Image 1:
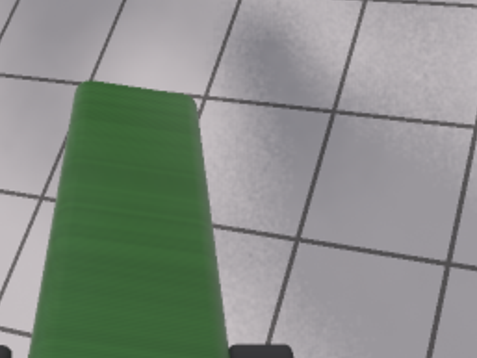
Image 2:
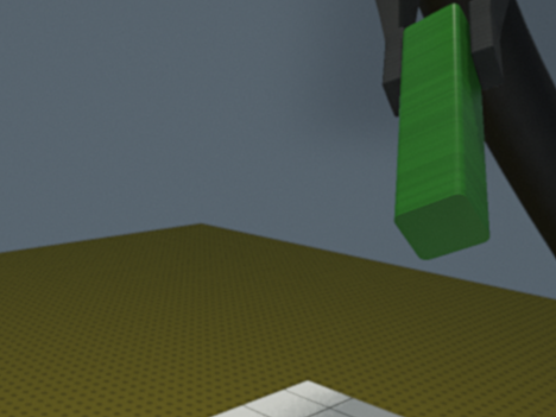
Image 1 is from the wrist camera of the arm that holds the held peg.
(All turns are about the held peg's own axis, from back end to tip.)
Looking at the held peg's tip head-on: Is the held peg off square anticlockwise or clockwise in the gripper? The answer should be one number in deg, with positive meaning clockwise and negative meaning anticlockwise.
-9
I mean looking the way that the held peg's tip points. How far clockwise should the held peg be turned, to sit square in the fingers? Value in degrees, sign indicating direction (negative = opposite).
-9
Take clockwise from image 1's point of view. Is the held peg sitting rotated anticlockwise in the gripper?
No
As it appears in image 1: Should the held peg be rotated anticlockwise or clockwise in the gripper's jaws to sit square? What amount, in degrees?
Anticlockwise, 9 degrees
